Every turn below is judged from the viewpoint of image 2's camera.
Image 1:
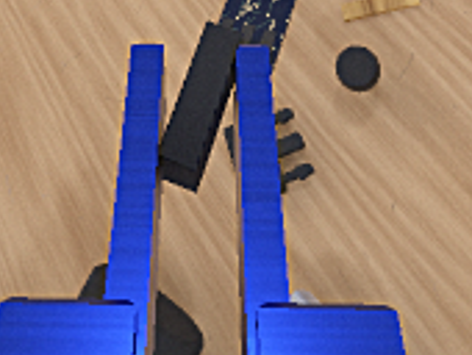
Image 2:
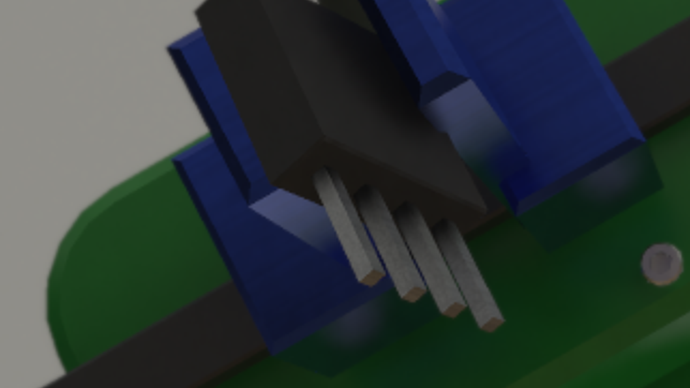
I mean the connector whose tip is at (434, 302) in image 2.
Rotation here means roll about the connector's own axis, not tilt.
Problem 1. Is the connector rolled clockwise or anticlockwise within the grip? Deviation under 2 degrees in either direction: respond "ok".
anticlockwise
